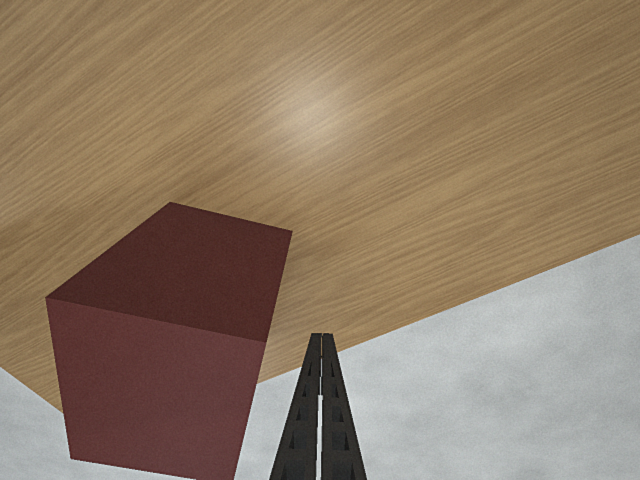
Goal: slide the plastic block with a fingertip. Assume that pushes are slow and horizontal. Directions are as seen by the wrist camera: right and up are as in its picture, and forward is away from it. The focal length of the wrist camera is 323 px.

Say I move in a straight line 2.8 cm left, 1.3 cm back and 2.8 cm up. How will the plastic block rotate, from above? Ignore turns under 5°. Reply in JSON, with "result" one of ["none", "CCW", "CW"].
{"result": "CCW"}
